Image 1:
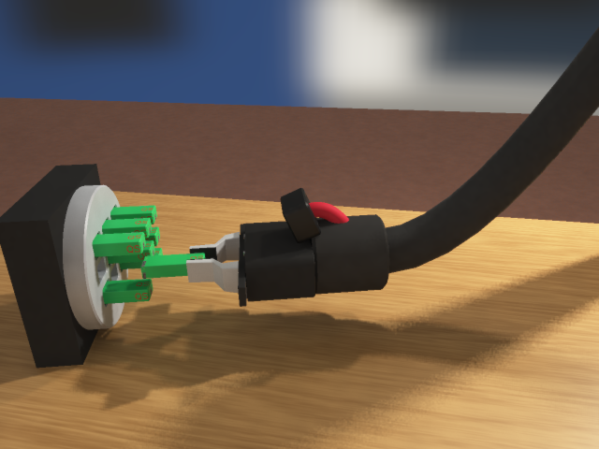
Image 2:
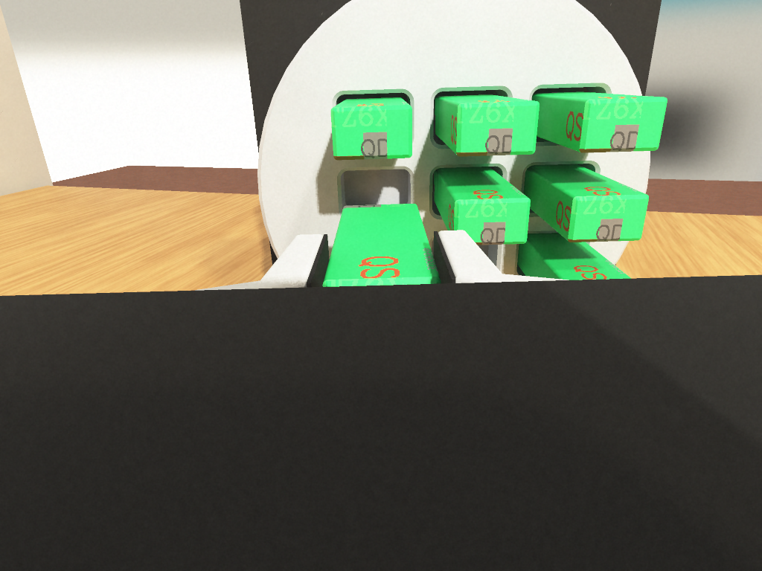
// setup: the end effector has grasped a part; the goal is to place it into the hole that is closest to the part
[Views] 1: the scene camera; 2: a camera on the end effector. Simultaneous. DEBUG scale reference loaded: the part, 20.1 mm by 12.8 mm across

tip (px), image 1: [143, 267]
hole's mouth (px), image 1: [102, 269]
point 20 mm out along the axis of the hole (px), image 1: [125, 268]
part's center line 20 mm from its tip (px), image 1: [165, 265]
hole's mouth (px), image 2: [376, 194]
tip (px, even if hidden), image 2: [380, 226]
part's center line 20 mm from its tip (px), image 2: [381, 249]
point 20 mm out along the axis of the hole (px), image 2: [375, 209]
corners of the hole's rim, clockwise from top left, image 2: [339, 171], [410, 169], [410, 217], [342, 219]
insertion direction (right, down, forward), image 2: [0.00, -0.39, 0.92]
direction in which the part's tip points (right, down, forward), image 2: [-0.01, -0.39, 0.92]
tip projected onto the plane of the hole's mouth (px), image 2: [380, 197]
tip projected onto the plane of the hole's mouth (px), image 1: [103, 269]
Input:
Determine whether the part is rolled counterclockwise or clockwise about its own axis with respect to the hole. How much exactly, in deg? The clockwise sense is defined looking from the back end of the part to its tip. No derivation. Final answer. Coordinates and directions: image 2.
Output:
0°
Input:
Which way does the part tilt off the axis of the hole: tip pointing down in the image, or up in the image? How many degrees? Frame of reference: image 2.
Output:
0°
